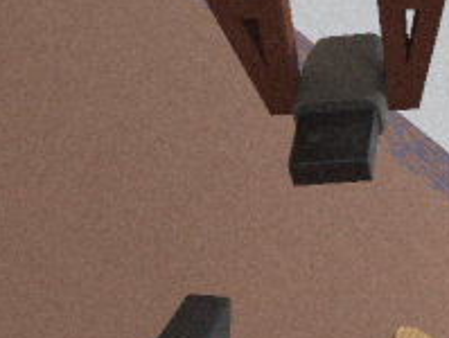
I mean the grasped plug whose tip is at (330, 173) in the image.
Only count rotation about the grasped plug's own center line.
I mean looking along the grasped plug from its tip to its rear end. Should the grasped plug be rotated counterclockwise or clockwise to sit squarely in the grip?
clockwise
